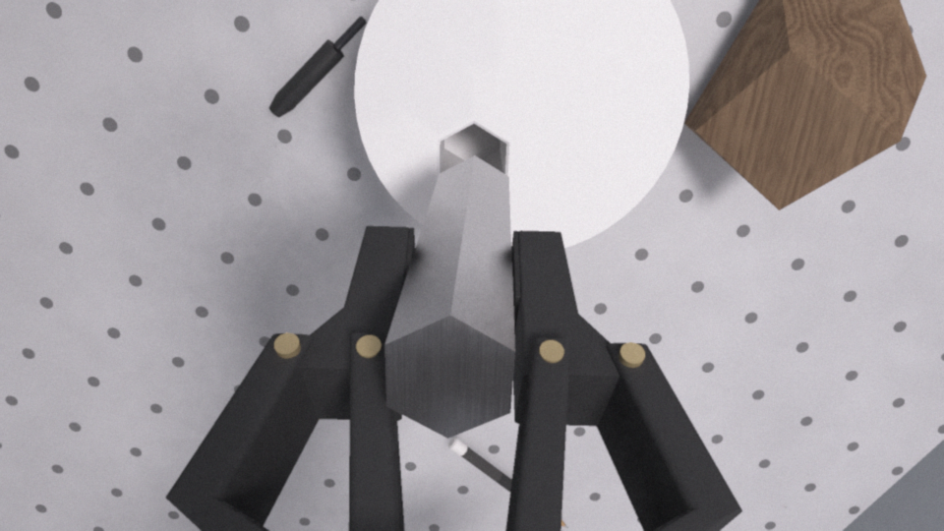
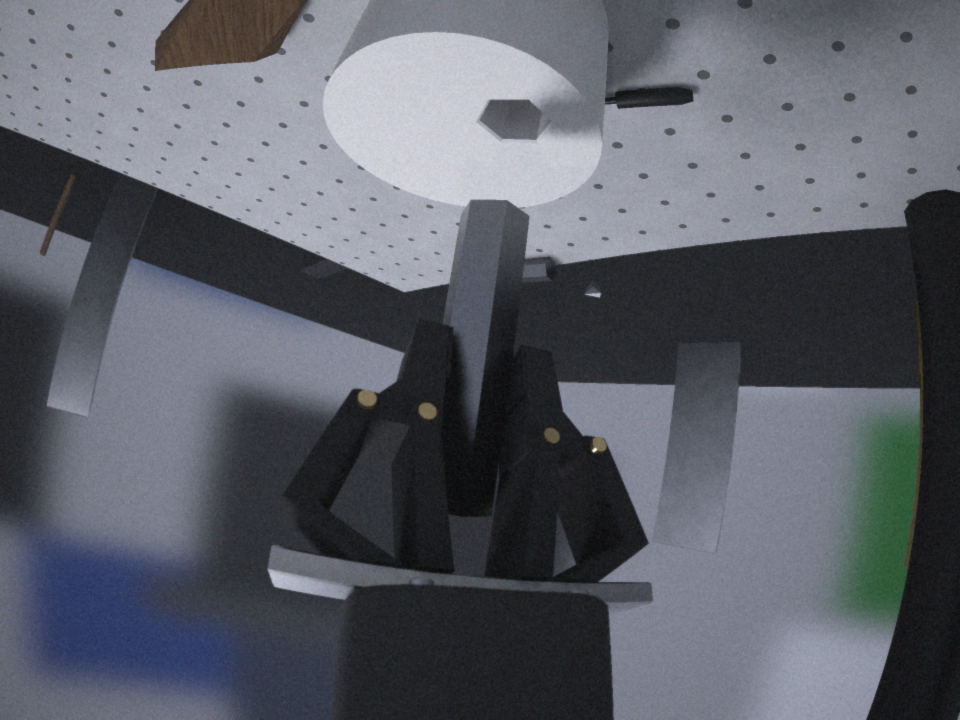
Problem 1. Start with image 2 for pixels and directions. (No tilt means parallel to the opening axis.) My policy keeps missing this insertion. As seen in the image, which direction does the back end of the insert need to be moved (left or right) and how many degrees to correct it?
Left, 2.5 degrees
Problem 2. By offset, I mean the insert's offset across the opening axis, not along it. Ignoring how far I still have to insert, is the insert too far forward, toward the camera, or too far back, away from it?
It's too far back.
